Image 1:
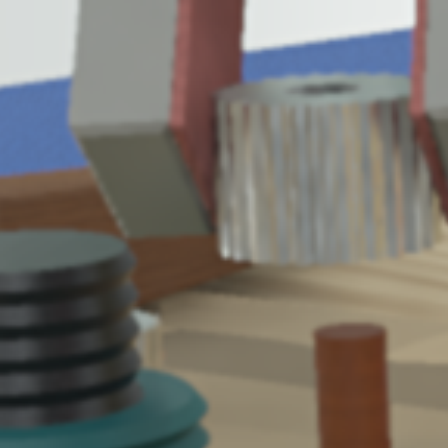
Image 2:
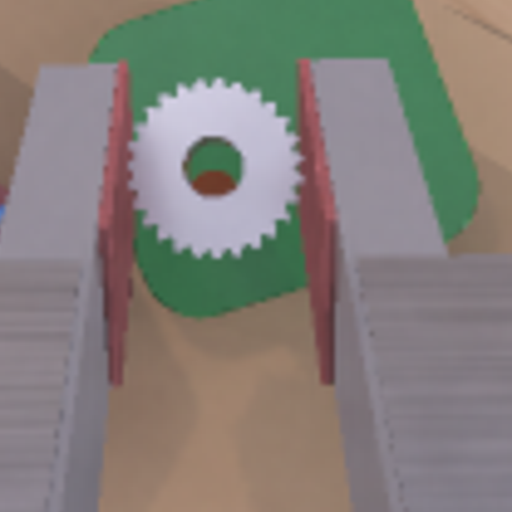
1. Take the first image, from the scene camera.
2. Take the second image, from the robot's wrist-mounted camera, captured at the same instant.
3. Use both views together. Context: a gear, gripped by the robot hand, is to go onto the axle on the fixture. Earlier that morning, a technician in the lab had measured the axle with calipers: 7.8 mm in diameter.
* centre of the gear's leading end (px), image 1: [331, 244]
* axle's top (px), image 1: [349, 330]
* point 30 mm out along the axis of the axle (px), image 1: [337, 45]
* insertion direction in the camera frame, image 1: [0.03, 0.96, 0.26]
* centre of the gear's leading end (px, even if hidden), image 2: [217, 171]
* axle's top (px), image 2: [213, 195]
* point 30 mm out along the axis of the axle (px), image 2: [204, 190]
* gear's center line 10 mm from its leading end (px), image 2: [214, 168]
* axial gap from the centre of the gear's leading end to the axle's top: 9.9 mm
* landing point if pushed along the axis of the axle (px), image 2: [219, 173]
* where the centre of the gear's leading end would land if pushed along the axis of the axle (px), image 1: [335, 337]

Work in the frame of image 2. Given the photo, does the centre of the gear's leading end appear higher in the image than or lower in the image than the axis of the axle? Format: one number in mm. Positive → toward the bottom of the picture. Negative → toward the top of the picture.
-3.3

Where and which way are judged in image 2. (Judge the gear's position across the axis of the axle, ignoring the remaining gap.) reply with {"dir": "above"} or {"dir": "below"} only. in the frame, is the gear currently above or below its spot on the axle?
{"dir": "above"}

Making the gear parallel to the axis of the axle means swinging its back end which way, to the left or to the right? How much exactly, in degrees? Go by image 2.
0.3° left

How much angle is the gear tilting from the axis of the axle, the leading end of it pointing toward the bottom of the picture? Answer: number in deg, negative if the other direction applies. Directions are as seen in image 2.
-0.4

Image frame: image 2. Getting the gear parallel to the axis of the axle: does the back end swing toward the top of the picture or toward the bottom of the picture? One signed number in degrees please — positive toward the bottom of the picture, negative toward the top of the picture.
-0.4
